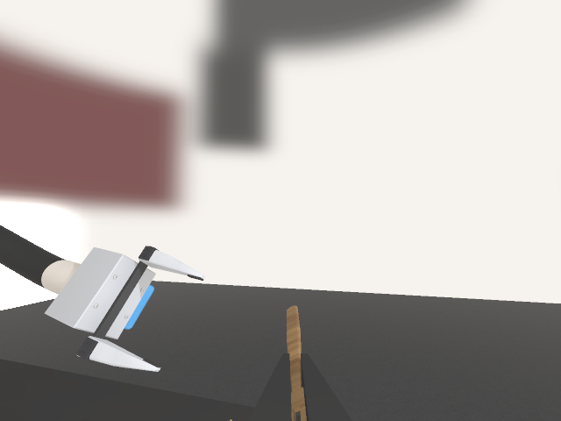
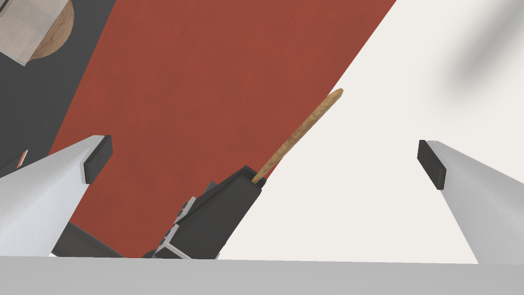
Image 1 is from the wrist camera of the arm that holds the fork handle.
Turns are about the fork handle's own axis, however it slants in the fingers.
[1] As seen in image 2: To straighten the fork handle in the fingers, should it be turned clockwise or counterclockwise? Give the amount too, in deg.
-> counterclockwise, 25 deg
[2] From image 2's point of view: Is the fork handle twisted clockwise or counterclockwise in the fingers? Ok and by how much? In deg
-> clockwise, 25 deg
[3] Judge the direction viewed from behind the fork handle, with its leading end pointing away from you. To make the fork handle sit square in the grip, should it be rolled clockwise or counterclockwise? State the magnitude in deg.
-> clockwise, 25 deg
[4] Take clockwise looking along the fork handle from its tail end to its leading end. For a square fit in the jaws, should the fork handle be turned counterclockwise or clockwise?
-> clockwise
